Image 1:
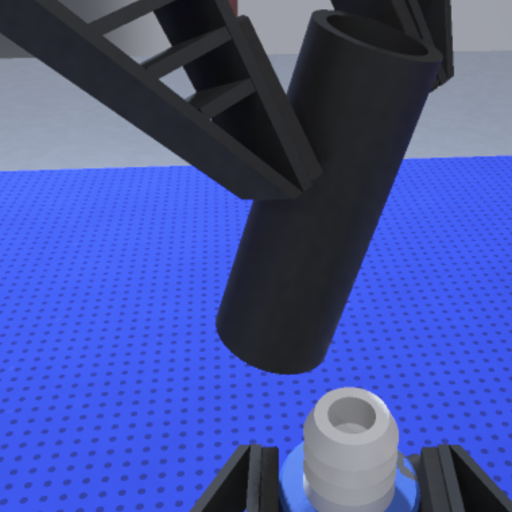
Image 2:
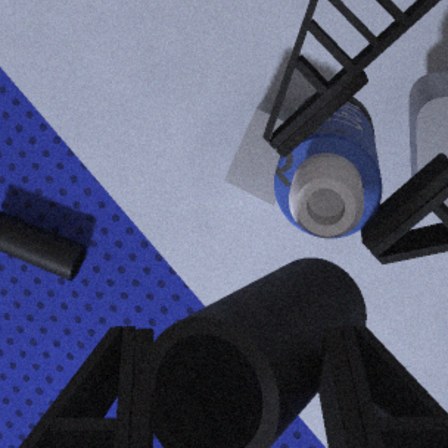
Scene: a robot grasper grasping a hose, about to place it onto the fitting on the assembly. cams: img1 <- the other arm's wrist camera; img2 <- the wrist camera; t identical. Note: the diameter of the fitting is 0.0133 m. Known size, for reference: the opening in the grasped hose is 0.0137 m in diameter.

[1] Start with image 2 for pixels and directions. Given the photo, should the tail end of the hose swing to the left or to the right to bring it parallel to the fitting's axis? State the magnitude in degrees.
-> 14 deg right
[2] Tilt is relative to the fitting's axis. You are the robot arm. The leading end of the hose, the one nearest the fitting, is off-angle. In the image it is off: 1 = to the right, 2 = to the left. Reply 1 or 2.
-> 1
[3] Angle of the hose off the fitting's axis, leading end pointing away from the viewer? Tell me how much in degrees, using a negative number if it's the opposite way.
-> +10
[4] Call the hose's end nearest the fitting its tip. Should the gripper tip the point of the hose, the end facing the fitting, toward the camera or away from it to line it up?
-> Toward the camera
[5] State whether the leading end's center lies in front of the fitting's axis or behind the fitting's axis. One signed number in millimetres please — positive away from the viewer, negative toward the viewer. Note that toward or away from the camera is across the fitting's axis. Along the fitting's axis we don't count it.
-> +17.3
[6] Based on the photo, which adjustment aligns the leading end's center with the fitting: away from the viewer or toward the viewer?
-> toward
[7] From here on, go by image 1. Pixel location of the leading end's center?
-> (271, 334)
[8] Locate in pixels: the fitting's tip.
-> (351, 414)
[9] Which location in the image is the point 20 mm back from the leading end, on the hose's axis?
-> (310, 223)
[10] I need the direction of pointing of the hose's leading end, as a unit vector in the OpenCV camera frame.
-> [-0.29, 0.89, 0.36]
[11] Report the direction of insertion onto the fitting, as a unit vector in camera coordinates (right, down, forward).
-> [0.00, 0.91, 0.41]
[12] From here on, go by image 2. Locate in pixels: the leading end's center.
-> (315, 309)
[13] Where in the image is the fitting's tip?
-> (325, 207)
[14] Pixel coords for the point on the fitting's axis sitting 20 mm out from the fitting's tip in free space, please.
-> (322, 246)
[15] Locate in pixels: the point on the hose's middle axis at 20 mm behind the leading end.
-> (281, 337)
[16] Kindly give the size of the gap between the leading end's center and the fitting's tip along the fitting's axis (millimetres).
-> 3.0
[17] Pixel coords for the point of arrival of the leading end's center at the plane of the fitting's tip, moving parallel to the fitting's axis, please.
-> (316, 302)
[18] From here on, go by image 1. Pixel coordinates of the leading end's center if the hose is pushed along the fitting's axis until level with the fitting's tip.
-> (271, 349)
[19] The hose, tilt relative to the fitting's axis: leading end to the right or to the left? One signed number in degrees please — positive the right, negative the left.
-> -17
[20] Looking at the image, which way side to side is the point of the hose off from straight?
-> Left
